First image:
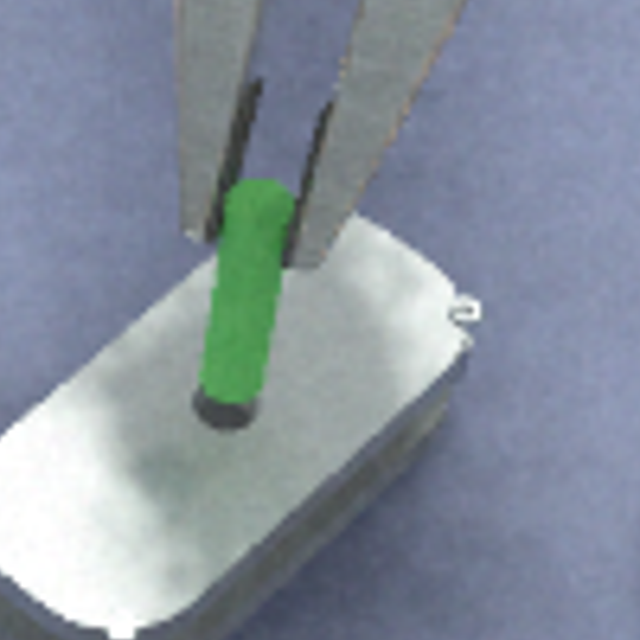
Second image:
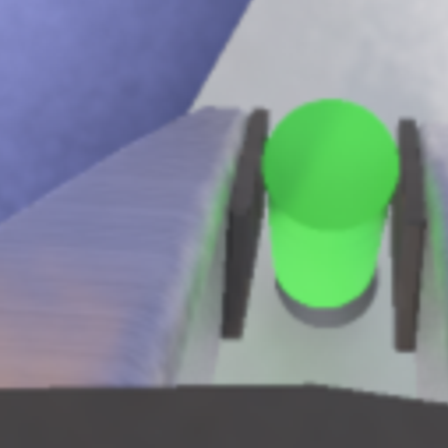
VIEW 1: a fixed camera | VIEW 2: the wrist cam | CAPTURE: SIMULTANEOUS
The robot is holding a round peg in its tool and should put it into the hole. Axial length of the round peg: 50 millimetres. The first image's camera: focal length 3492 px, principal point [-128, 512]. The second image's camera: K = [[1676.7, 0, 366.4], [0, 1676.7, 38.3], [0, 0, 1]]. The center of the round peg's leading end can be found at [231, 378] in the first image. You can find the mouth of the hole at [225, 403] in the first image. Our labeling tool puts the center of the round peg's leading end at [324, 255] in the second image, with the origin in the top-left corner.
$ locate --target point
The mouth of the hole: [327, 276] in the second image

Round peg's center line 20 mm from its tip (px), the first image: [243, 310]
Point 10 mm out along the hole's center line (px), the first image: [230, 372]
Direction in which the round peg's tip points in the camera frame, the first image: [-0.02, 0.60, 0.80]
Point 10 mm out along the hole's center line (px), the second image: [328, 259]
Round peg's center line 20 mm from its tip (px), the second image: [326, 224]
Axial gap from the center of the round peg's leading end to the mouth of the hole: 9.2 mm
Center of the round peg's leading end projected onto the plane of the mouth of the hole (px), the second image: [322, 271]
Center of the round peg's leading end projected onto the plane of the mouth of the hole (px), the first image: [227, 407]
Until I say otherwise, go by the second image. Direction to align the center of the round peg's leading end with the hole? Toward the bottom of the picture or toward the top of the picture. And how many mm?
Down, 0.6 mm
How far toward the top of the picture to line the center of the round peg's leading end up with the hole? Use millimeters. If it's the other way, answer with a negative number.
-0.6
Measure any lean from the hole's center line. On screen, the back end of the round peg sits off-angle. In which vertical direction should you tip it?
Up
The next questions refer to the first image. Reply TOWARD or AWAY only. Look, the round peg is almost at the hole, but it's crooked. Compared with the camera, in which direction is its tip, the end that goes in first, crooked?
TOWARD
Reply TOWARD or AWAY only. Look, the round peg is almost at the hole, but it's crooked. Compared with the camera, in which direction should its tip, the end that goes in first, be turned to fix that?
AWAY
